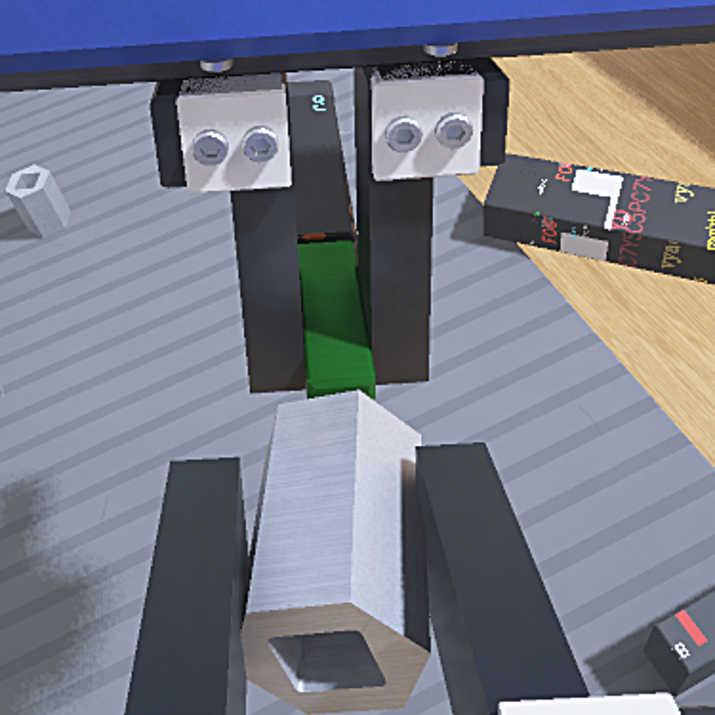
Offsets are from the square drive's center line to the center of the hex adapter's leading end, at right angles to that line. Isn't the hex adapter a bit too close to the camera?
Yes

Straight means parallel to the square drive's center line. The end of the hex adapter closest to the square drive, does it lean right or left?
It leans right.

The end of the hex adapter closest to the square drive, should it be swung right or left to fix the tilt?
It should be swung left.

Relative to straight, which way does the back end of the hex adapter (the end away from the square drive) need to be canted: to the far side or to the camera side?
Far side

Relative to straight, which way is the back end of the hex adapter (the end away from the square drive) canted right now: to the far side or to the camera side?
Camera side

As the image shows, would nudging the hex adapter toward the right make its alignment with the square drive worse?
No

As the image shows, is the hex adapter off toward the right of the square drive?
No

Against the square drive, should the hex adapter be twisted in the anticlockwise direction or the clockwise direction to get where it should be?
clockwise

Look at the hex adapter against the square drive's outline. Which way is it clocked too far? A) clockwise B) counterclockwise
B
